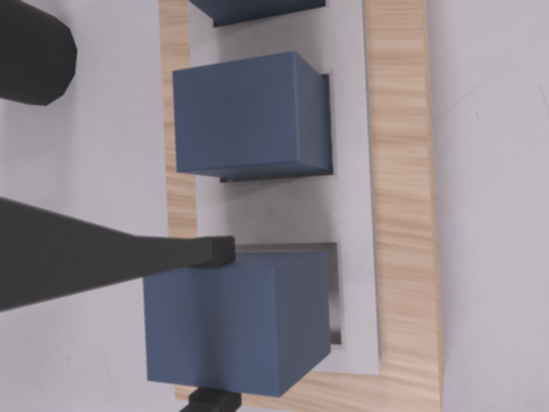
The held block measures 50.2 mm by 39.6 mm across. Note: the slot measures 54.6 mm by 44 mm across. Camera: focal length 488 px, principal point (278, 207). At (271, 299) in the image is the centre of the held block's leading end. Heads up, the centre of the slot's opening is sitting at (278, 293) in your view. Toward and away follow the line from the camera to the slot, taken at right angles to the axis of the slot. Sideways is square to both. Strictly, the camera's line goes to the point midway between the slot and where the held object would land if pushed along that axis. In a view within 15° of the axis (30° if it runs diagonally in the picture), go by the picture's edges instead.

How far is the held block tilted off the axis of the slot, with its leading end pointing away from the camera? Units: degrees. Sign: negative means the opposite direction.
-4

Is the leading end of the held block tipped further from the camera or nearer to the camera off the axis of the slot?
Nearer

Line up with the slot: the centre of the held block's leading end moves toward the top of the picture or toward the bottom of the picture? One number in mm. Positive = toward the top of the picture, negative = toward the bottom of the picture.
1.2

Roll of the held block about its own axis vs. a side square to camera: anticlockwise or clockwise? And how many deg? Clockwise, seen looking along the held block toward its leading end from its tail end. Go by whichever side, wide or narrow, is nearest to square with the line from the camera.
Clockwise, 22°

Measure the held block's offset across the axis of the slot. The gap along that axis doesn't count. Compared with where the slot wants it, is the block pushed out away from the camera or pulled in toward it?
Pulled in

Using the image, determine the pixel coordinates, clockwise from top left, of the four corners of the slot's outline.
(221, 244), (336, 242), (341, 345), (225, 339)

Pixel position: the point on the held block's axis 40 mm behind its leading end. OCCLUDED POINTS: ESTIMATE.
(221, 321)

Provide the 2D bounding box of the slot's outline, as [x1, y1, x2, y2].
[221, 242, 341, 345]

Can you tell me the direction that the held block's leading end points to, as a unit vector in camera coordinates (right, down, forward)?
[0.42, -0.01, 0.91]

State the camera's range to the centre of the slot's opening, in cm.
22.1 cm

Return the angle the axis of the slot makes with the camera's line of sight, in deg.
22°

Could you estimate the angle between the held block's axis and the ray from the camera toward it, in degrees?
28°

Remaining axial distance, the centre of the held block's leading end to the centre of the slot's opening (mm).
15.0 mm

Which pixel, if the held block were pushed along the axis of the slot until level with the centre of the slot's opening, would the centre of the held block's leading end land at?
(283, 293)

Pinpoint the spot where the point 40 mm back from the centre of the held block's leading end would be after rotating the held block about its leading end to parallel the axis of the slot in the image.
(230, 321)
